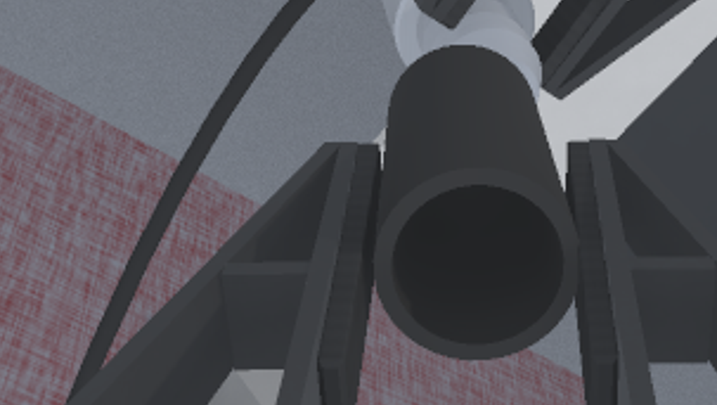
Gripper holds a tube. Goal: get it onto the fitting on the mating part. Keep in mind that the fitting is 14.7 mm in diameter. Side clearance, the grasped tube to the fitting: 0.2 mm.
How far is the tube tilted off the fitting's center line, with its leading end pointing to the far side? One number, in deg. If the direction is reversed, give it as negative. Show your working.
If it were straight, the tube would be seen about 29° from end-on
It's seen about 16° from end-on
Its back end leans 29 - 16 = 13° to the near side, so its leading end points to the far side
Final answer: 13
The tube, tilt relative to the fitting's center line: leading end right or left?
Right
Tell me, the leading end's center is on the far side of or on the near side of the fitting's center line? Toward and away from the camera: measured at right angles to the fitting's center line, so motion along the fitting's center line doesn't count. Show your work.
Leading end at (462, 116), fitting at (496, 96)
Gap along the axis ≈ 7.8 mm
Pushed straight on, it lands at (452, 88)
Its miss has a component of 24.0 px to the near side
Scale that way ≈ 6.8 px/mm
Offset = 24.0 / 6.8 = 3.5 mm
Final answer: Near side
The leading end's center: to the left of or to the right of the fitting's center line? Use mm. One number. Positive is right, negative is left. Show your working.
Leading end at (462, 116), fitting at (496, 96)
Gap along the axis ≈ 7.8 mm
Pushed straight on, it lands at (452, 88)
Its miss has a component of 38.0 px left
Scale that way ≈ 7.71 px/mm
Offset = 38.0 / 7.71 = 4.9 mm
Final answer: -4.9
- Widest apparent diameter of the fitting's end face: 88 px
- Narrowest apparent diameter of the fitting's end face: 76 px
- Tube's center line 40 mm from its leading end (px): (475, 237)
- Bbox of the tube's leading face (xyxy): [388, 43, 536, 185]
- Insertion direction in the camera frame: [-0.21, -0.47, 0.86]
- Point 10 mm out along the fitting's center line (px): (512, 132)
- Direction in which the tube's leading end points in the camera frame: [-0.08, -0.29, 0.95]
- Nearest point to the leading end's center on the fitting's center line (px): (508, 123)
